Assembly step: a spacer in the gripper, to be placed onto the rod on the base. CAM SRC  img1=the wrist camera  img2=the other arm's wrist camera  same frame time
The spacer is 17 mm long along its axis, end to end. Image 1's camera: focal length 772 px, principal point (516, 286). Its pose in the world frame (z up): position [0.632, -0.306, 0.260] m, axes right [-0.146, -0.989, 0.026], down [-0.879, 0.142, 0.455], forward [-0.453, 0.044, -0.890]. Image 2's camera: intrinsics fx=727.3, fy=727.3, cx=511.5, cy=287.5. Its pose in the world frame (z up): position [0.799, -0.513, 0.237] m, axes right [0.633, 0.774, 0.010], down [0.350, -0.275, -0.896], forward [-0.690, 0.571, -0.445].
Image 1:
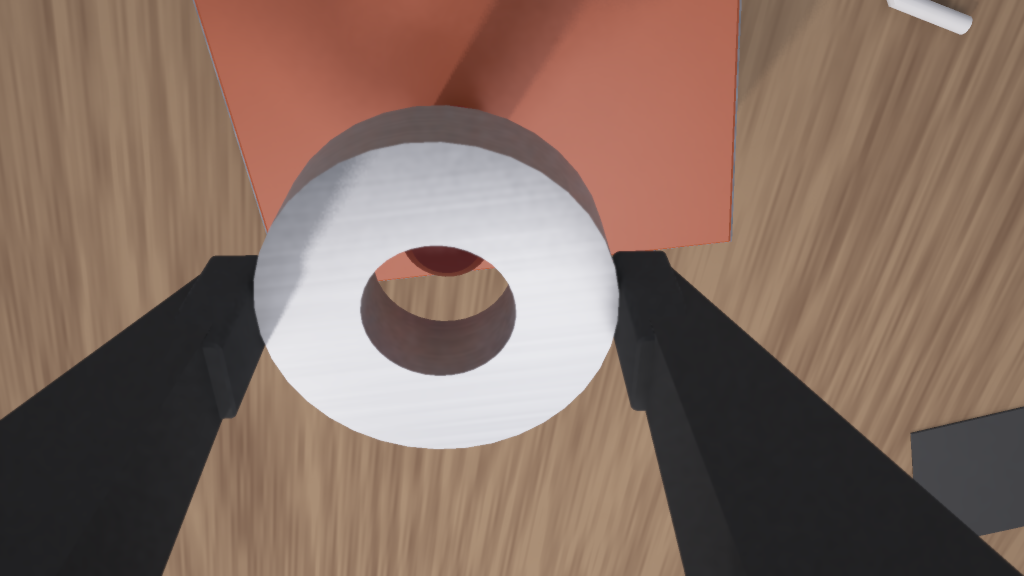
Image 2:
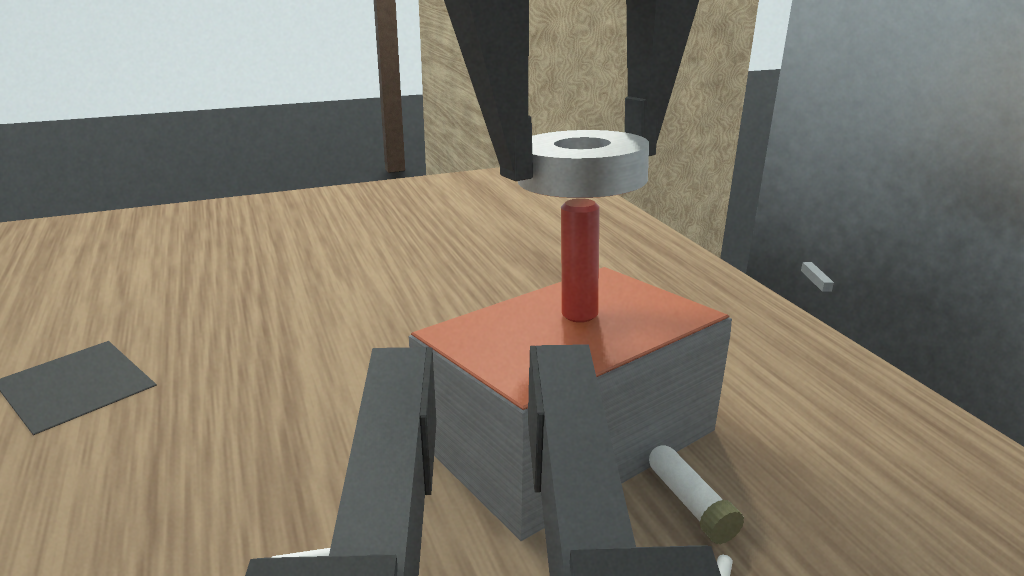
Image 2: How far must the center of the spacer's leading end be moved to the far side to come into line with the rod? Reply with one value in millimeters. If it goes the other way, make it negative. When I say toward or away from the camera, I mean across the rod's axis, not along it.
1.4
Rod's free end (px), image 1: (446, 242)
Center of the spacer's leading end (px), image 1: (443, 262)
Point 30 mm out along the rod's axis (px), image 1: (437, 330)
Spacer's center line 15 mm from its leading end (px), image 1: (439, 307)
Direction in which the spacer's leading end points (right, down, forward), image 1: [-0.04, -0.52, 0.85]
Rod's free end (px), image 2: (580, 202)
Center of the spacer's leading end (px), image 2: (582, 180)
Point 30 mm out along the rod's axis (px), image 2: (580, 137)
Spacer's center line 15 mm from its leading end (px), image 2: (582, 147)
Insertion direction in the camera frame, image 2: [0.03, 0.92, 0.39]
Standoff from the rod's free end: 11.0 mm
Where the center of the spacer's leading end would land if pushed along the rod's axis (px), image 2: (582, 203)
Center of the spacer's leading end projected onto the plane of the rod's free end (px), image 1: (446, 234)
